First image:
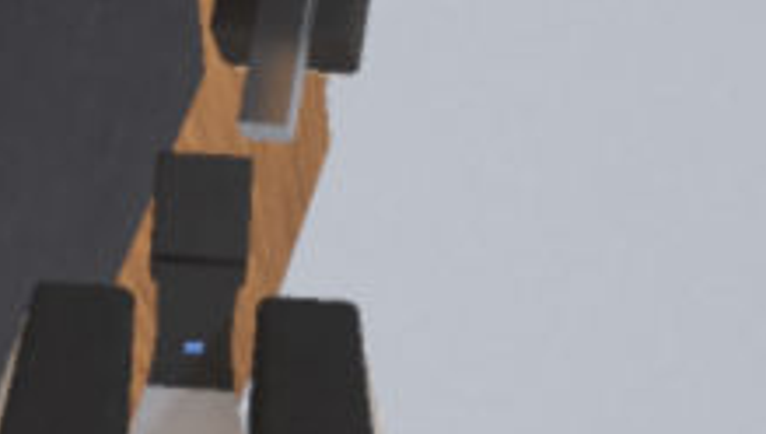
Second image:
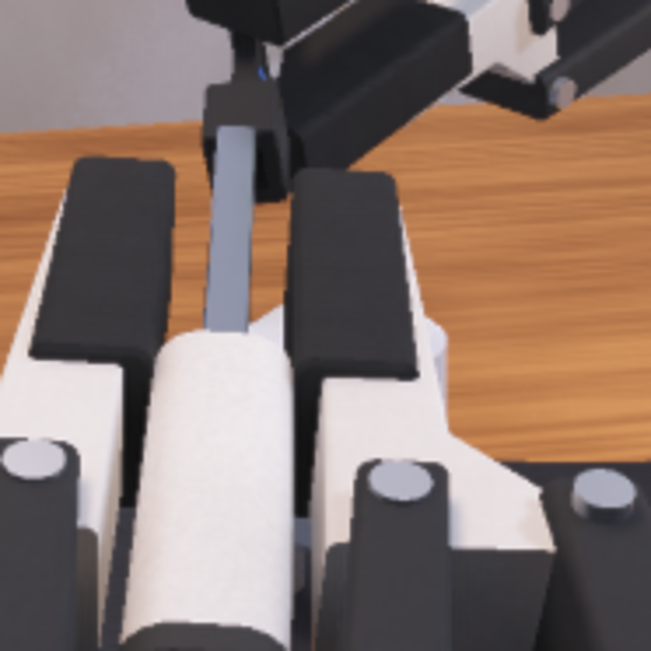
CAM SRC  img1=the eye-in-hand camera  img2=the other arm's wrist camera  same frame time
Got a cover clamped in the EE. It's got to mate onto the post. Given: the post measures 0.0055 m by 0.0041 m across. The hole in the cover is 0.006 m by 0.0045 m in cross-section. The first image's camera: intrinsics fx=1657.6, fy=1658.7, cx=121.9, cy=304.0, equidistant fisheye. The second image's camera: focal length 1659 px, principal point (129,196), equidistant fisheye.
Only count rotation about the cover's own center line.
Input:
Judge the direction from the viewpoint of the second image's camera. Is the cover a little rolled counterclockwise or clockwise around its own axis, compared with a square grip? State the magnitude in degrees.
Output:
0 degrees
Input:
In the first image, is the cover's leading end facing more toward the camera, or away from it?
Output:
Away
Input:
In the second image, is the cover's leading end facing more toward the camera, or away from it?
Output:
Toward
